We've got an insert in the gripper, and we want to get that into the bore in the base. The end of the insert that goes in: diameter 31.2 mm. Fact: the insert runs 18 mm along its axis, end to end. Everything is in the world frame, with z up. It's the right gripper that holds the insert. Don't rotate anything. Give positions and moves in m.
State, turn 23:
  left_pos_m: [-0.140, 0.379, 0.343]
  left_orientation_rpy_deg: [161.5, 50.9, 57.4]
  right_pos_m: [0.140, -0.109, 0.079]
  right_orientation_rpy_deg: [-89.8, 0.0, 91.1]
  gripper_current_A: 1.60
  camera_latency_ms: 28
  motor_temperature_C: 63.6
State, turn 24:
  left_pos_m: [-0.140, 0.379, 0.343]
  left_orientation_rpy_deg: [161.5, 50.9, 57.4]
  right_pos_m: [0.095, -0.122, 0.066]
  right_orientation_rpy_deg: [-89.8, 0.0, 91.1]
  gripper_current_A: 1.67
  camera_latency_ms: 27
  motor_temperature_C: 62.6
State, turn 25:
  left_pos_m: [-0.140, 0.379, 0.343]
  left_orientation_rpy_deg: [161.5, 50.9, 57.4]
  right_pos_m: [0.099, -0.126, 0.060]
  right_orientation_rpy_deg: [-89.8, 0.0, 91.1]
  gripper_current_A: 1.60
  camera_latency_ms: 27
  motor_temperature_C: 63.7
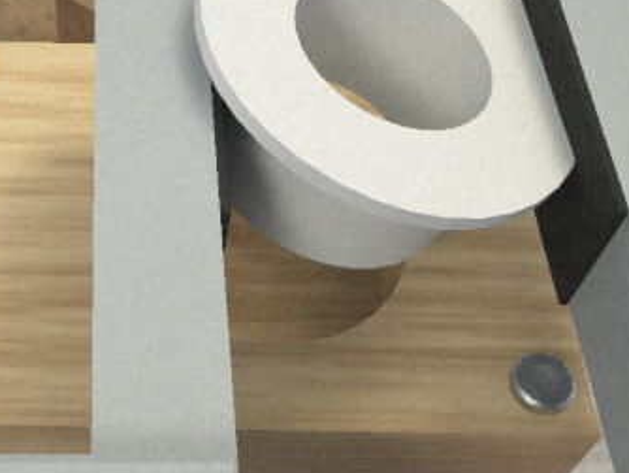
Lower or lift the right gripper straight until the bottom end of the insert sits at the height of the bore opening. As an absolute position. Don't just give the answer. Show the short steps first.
Now at [0.099, -0.126, 0.060]
Move by [0.000, 0.000, -0.012]
x: 0.099 + 0.000 = 0.099
y: -0.126 + 0.000 = -0.126
z: 0.060 - 0.012 = 0.048
=> [0.099, -0.126, 0.048]
